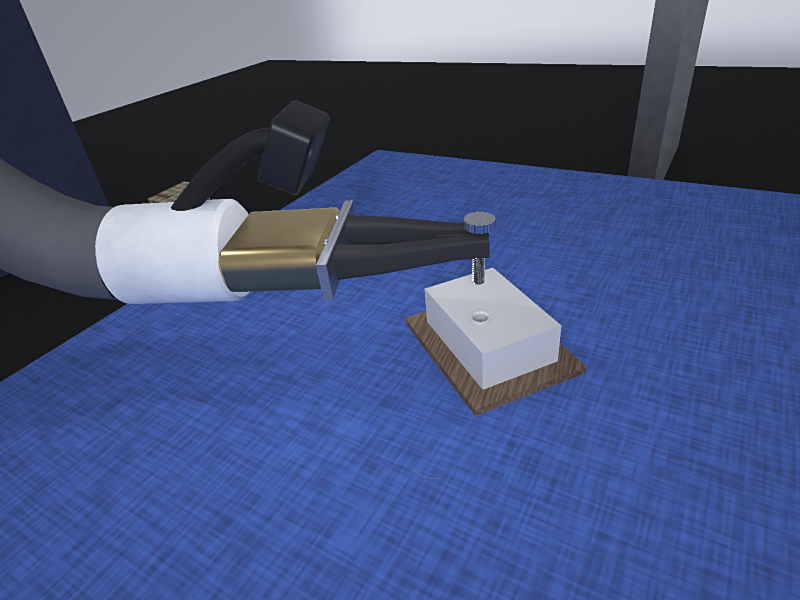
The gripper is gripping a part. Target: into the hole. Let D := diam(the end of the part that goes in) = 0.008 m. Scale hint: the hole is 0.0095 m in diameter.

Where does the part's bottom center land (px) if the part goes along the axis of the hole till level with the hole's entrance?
x=478, y=316

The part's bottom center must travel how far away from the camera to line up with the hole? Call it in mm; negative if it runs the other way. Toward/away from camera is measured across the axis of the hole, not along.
0

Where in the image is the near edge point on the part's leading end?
x=478, y=285

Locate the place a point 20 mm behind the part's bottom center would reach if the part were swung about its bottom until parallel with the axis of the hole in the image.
x=478, y=254

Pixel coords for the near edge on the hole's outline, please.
x=480, y=320

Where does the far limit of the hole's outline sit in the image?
x=480, y=312

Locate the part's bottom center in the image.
x=478, y=281

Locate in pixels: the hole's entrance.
x=480, y=316

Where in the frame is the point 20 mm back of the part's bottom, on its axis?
x=478, y=254

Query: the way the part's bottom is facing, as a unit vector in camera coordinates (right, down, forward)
[0.07, 0.81, 0.58]

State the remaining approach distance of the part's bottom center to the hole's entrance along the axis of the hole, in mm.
28 mm
